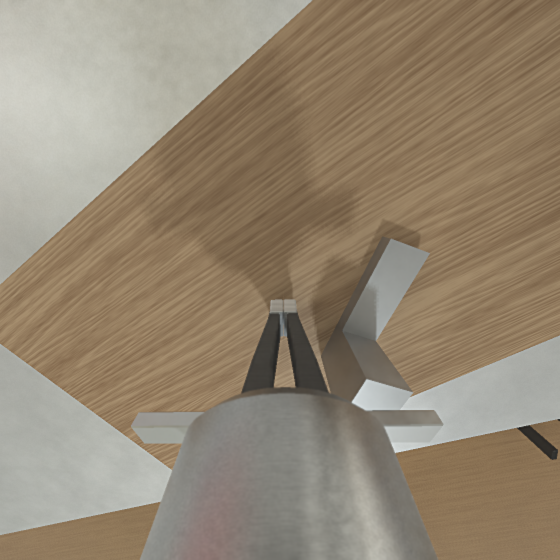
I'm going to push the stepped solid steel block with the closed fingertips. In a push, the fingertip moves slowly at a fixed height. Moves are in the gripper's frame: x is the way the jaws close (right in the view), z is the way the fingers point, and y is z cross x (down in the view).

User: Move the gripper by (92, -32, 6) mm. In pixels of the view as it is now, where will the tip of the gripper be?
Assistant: (409, 270)

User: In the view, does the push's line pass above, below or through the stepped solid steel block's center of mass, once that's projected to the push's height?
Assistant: Above it

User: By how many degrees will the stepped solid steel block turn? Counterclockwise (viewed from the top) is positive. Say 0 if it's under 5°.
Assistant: -30

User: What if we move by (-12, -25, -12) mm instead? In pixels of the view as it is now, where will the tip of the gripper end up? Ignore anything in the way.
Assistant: (265, 294)

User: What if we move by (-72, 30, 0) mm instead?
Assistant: (201, 340)

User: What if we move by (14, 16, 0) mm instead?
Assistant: (300, 326)
